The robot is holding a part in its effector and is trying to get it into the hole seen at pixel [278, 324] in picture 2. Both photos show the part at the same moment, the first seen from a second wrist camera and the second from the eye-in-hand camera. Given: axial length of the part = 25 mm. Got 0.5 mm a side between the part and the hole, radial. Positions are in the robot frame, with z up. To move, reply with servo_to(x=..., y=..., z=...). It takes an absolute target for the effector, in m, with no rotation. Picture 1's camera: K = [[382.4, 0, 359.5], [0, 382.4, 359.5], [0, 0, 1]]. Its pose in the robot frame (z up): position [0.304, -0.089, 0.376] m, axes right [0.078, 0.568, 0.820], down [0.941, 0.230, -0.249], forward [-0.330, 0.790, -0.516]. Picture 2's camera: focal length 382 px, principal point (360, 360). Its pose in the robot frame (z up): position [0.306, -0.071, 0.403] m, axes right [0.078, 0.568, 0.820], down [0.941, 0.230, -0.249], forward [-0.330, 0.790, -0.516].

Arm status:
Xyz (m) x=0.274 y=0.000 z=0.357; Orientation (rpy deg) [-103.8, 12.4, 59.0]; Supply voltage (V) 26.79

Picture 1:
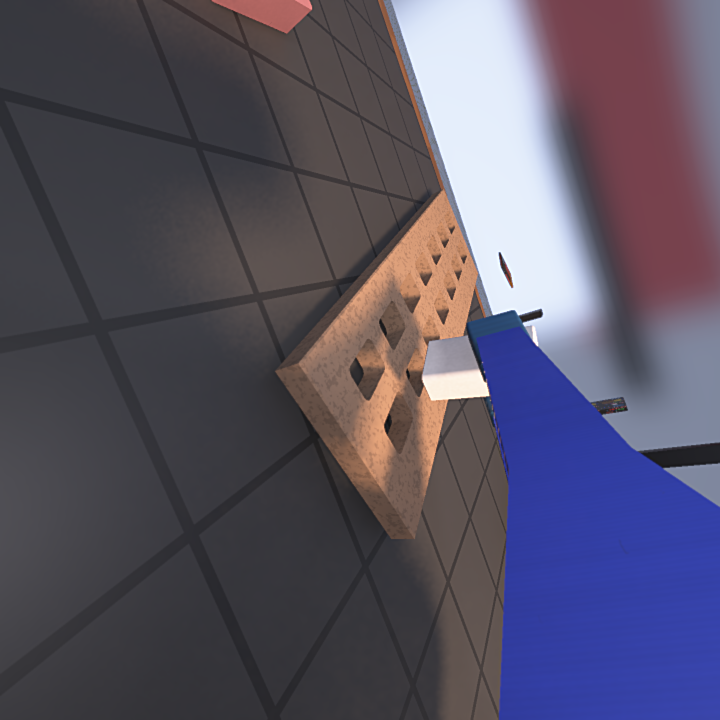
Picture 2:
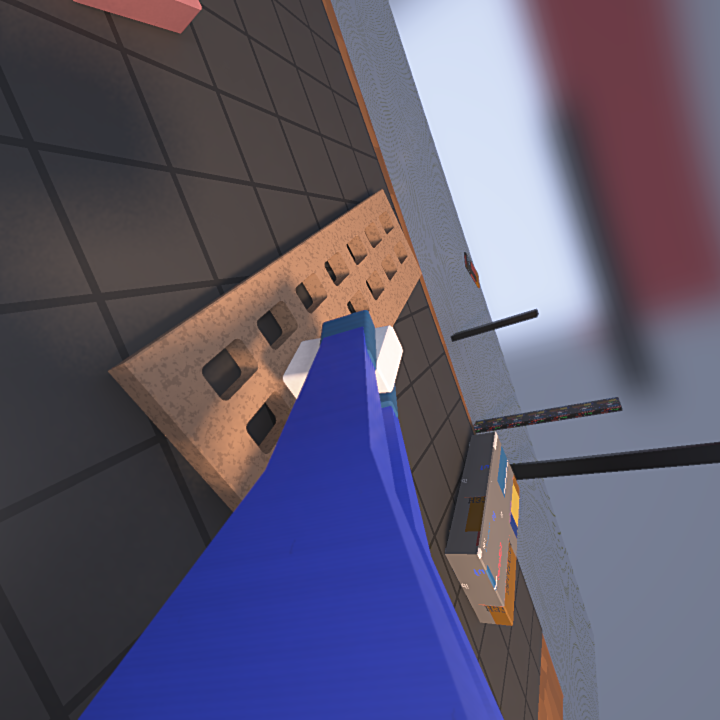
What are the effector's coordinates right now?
x=0.274 y=0.000 z=0.357
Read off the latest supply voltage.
26.79 V
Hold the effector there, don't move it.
servo_to(x=0.274, y=0.000, z=0.357)
